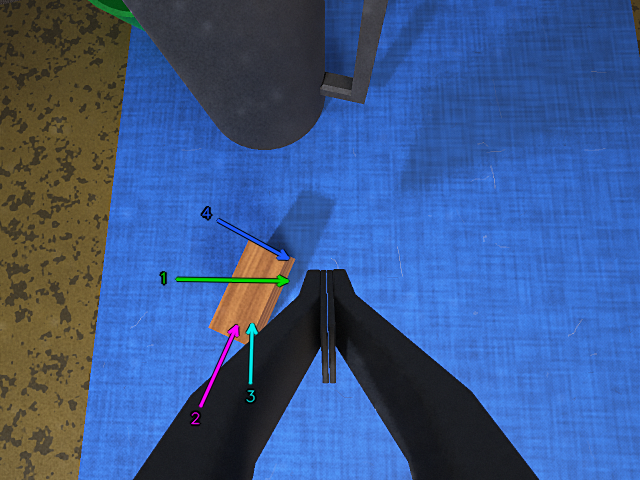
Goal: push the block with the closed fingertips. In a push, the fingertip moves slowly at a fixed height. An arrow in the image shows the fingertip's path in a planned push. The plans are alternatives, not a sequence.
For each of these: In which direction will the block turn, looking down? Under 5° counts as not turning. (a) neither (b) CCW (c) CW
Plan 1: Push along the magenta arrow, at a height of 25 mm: a
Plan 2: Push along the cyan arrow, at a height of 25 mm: a
